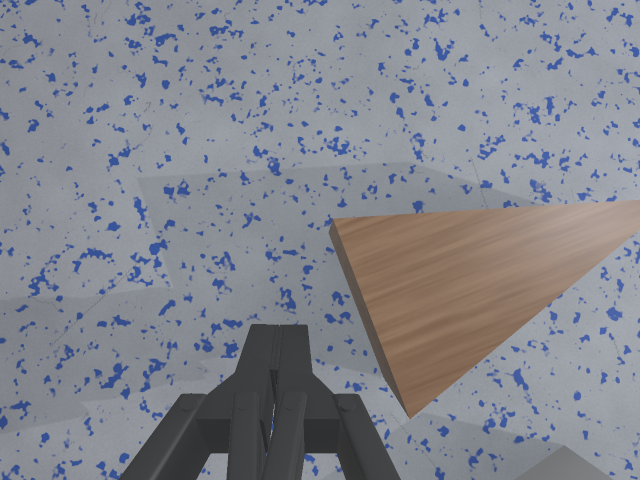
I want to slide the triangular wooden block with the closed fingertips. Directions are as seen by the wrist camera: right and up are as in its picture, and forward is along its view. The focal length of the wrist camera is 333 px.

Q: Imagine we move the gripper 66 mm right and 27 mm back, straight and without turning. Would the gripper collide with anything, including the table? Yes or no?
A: Yes

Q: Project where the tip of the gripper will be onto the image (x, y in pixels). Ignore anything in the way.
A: (502, 371)

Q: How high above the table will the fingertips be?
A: 42 mm

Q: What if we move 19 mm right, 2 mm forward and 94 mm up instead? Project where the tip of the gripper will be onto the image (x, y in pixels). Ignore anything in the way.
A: (333, 86)
